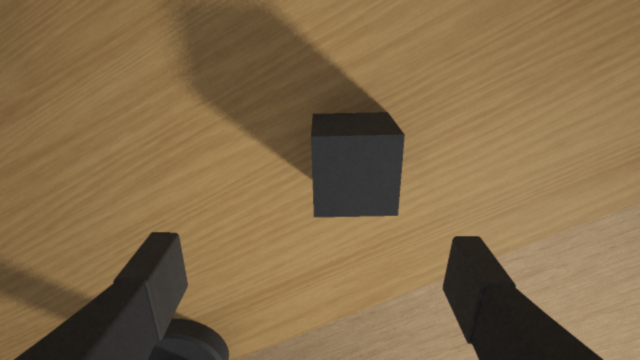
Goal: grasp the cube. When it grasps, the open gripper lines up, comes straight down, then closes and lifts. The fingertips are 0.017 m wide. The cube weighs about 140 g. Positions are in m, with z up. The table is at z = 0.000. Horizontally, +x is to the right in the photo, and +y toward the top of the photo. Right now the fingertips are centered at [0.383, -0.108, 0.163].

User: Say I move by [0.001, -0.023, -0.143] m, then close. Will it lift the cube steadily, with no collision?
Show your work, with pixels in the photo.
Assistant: Open fingertips: [264, 157] and [374, 158]
Their height above the table: 0.020 m
Way in: a finger hits the cube at [382, 191].
Answer: No.
